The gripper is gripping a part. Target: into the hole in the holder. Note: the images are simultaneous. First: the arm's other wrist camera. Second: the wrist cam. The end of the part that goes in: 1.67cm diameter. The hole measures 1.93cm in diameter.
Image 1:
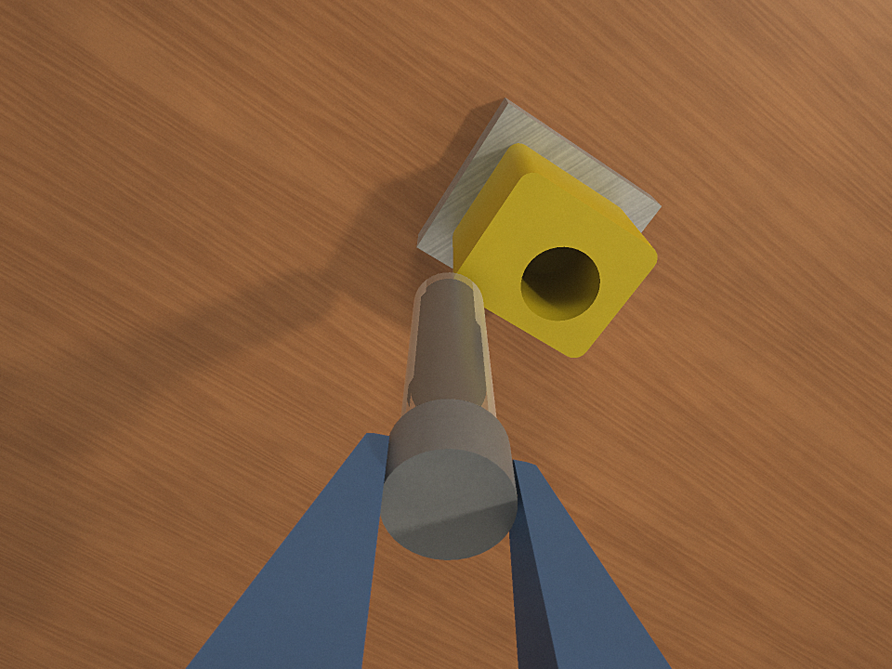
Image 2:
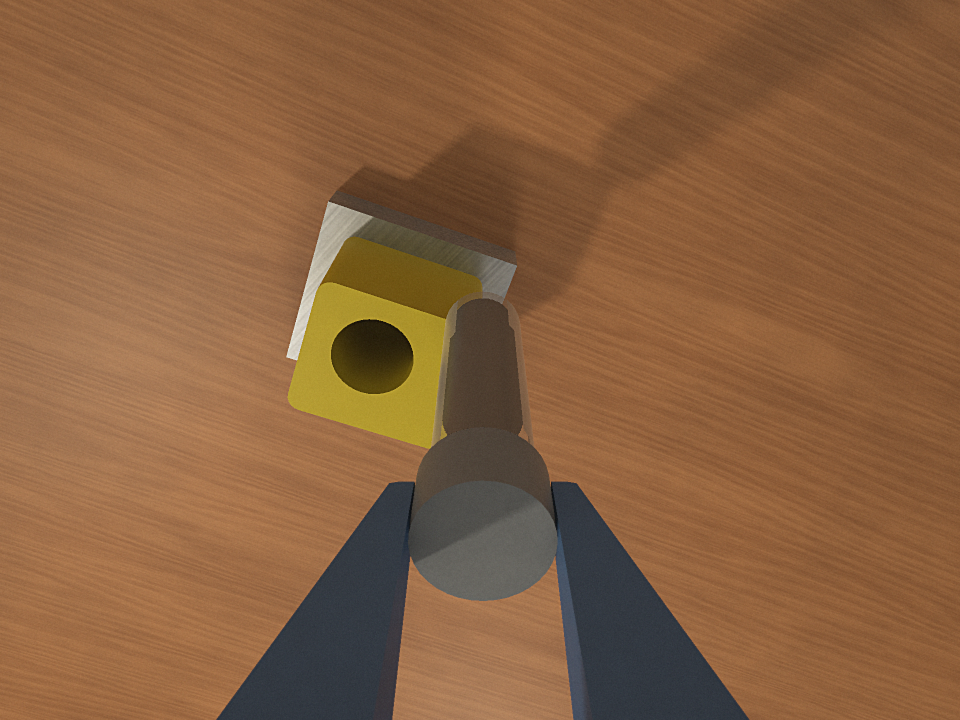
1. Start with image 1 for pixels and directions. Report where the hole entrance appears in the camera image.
(560,284)
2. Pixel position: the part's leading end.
(448,303)
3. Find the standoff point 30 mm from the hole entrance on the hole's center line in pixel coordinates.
(581,338)
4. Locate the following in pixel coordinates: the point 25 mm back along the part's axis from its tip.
(448,349)
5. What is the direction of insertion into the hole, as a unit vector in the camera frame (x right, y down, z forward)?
[0.00, -0.43, 0.91]
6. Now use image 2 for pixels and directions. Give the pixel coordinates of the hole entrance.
(372,357)
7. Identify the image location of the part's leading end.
(482,325)
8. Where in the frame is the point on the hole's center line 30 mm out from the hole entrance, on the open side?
(352,421)
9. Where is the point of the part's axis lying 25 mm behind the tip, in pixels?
(482,374)
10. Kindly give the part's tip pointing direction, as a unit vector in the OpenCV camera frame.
[0.00, -0.43, 0.91]
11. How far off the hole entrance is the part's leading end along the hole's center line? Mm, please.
3.3 mm
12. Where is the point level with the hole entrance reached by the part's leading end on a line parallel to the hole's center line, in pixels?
(482,319)
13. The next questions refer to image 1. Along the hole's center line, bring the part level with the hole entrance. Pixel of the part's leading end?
(448,298)
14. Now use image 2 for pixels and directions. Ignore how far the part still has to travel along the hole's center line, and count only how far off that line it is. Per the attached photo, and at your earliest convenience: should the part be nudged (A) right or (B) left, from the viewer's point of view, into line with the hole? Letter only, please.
B
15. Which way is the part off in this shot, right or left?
It's off to the right.
